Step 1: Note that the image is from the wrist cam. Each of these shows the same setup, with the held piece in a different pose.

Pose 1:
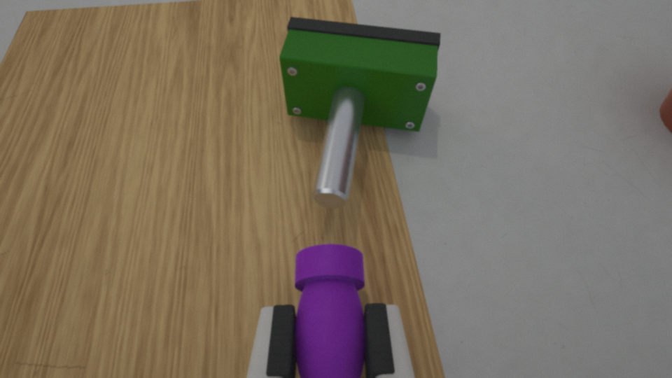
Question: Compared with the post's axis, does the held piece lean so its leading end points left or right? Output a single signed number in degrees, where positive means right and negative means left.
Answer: -9.9
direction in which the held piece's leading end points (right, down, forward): [-0.02, -0.86, 0.52]

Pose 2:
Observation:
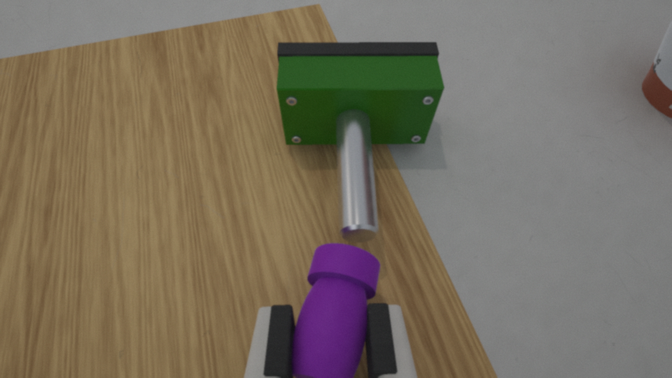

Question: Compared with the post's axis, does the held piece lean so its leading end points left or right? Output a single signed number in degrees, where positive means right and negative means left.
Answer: +13.9
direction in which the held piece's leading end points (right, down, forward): [0.23, -0.80, 0.55]

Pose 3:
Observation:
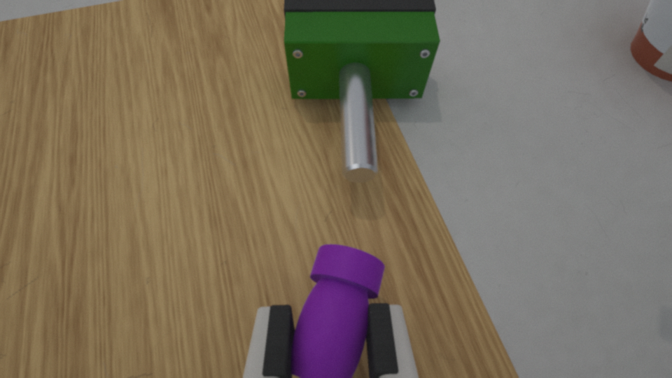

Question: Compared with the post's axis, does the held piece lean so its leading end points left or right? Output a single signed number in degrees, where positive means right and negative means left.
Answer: +17.2
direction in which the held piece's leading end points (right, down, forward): [0.28, -0.86, 0.43]

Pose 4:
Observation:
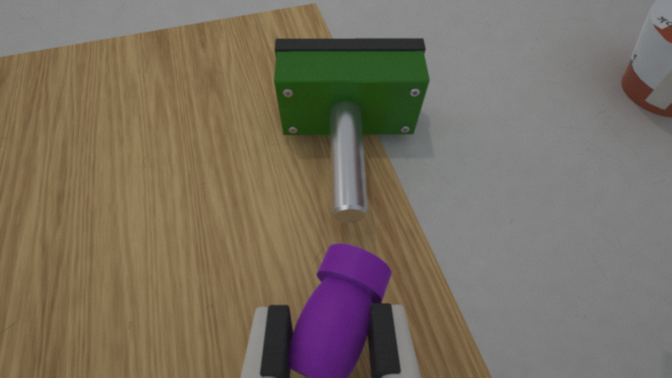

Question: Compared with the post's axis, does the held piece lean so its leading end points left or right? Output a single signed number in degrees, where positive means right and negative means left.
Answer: +23.8
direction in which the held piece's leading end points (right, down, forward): [0.39, -0.79, 0.47]

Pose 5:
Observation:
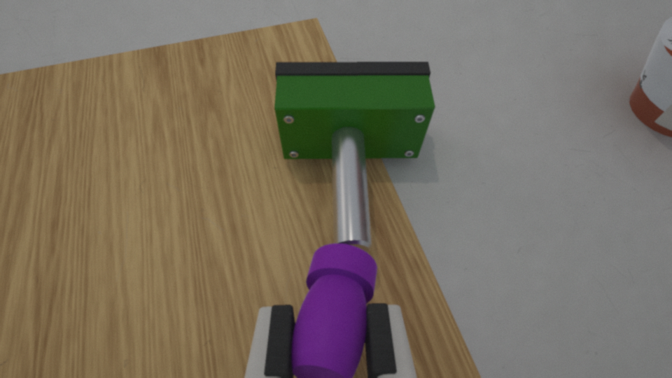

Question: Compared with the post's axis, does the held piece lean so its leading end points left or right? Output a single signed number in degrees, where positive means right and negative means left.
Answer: +11.5
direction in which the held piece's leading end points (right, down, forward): [0.19, -0.67, 0.71]

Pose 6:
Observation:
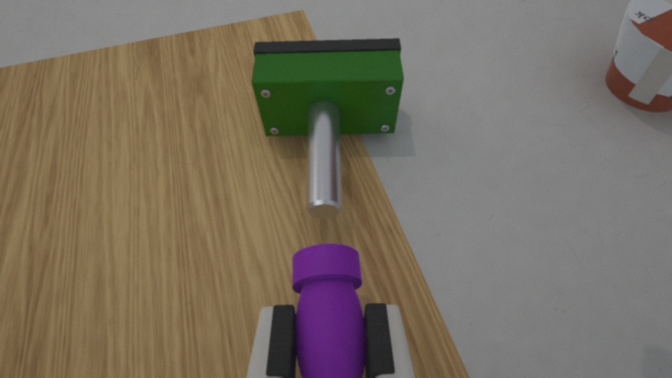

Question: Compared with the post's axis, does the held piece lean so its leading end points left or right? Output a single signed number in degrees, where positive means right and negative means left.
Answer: -3.1
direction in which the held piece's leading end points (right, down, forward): [-0.07, -0.84, 0.54]

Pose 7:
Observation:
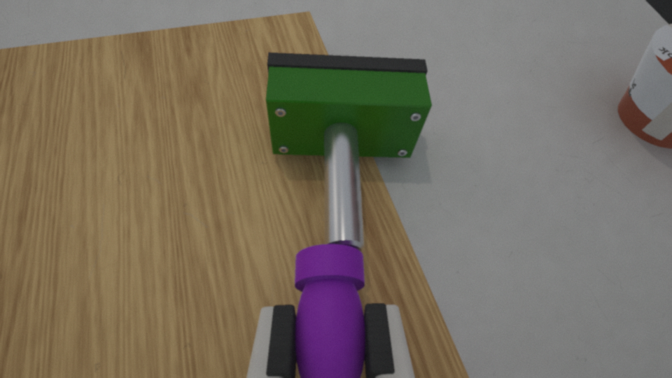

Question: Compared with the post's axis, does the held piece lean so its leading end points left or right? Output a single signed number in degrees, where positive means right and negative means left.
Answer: 0.0
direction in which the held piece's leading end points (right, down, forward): [-0.02, -0.86, 0.52]

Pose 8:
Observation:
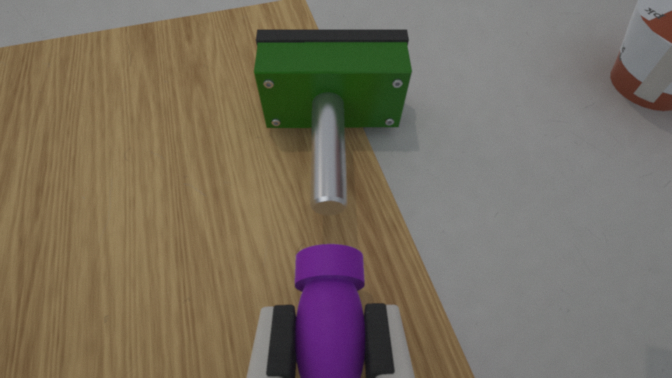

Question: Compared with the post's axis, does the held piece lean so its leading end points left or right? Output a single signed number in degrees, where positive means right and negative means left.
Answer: 0.0
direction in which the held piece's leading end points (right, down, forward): [-0.02, -0.86, 0.52]
